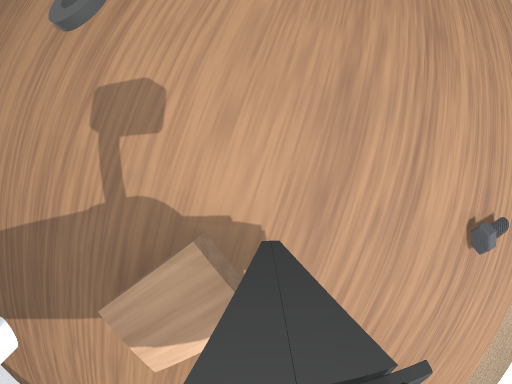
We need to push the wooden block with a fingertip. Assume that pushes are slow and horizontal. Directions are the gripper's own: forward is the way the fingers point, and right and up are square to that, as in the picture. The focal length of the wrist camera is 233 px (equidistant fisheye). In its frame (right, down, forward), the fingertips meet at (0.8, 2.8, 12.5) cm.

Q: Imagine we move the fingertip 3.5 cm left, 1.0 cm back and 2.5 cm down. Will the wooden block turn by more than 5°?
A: No
